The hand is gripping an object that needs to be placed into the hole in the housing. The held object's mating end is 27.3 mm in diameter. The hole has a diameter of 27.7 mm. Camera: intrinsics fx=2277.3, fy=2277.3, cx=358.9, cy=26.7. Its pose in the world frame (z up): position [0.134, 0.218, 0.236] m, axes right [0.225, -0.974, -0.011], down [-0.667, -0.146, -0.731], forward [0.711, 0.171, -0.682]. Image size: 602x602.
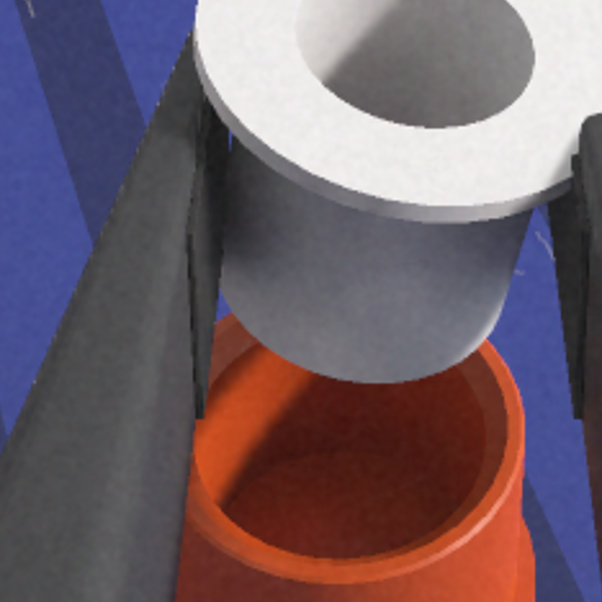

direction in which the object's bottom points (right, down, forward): [-0.16, 0.71, 0.68]
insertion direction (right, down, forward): [0.01, 0.73, 0.68]

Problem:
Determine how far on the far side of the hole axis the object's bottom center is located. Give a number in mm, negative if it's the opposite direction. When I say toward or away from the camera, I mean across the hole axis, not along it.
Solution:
7.3

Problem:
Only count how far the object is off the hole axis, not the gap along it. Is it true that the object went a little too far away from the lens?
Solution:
Yes
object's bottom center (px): (360, 263)
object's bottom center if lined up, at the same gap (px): (336, 325)
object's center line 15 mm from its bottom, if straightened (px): (358, 150)

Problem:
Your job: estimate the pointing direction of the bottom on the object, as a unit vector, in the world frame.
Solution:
[-0.03, 0.17, -0.99]

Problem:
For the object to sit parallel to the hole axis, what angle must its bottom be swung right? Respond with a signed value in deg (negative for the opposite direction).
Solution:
10

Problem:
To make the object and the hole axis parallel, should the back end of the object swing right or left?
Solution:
left
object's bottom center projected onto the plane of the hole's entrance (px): (361, 359)
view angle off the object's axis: 41 deg

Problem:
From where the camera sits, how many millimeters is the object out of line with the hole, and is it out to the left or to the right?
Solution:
2.2 mm, to the right

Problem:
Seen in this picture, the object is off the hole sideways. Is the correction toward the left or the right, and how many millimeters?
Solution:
Toward the left, 2.2 mm
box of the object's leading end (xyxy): [213, 154, 504, 383]

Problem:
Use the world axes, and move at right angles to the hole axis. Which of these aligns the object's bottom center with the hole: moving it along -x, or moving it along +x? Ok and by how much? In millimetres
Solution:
7.6 mm -x

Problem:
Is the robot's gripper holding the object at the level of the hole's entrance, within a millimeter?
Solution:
no

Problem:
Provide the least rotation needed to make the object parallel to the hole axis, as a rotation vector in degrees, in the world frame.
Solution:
[-10, -1, 0]
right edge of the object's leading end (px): (504, 276)
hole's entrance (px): (339, 421)
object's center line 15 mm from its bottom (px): (387, 153)

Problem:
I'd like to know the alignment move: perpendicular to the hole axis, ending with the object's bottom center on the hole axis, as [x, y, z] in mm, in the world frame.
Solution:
[-7.6, 0.4, 0.0]
